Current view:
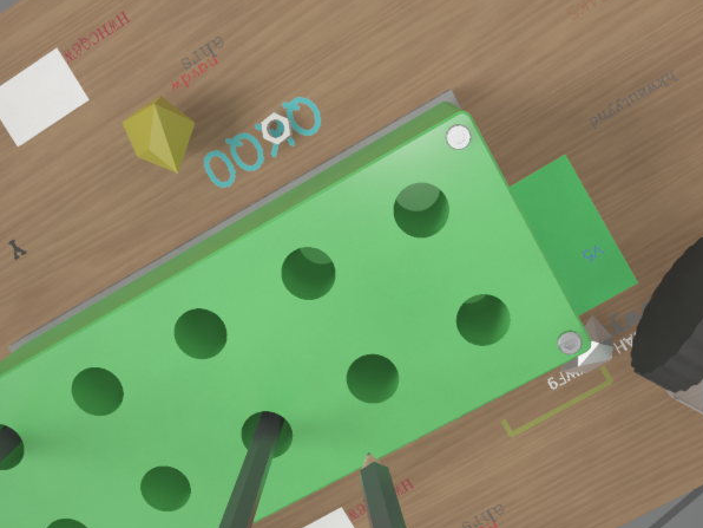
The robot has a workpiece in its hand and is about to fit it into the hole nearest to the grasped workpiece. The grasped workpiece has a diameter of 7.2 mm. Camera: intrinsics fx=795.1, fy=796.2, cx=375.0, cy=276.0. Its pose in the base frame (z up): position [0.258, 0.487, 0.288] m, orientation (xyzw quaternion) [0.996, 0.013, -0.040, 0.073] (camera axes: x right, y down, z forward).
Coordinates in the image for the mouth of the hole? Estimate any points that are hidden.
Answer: (372, 378)
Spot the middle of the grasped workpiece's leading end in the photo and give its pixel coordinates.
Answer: (368, 453)
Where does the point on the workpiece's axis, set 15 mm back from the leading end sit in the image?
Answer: (377, 486)
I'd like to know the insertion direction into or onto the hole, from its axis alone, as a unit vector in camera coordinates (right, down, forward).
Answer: [0.02, -0.25, 0.97]
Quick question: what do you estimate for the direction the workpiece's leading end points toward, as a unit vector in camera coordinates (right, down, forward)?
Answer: [-0.13, -0.25, 0.96]
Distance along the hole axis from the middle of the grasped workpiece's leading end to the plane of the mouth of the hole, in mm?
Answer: 38.6 mm
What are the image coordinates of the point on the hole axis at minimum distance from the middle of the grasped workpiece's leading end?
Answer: (368, 441)
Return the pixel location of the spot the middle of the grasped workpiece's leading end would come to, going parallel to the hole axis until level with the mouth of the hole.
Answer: (372, 389)
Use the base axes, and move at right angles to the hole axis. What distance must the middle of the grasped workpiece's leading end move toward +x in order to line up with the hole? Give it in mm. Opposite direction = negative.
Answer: 0.0
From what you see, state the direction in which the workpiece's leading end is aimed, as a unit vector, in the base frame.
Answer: [-0.21, 0.10, -0.97]
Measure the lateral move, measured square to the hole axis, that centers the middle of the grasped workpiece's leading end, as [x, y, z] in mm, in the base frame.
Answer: [0.0, 3.1, 0.3]
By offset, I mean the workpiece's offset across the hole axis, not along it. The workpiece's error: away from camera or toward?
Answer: Away from the camera.
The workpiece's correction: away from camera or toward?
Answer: Toward the camera.
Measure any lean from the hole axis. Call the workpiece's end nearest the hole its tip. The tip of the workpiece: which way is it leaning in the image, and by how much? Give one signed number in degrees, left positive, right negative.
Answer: 9°
